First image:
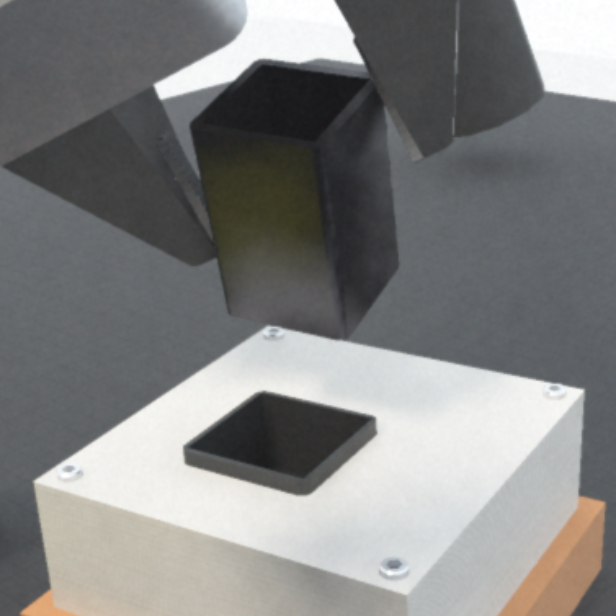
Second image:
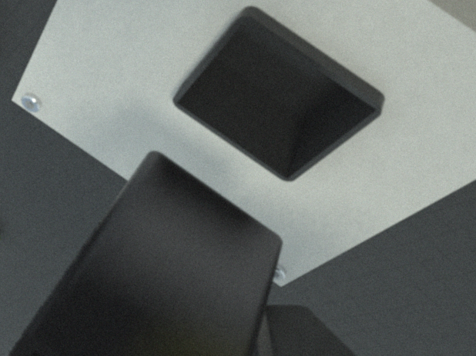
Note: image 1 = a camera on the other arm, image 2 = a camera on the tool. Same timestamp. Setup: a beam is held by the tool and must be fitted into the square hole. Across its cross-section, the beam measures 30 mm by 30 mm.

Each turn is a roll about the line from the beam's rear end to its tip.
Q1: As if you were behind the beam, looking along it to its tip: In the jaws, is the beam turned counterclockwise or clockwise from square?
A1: Clockwise
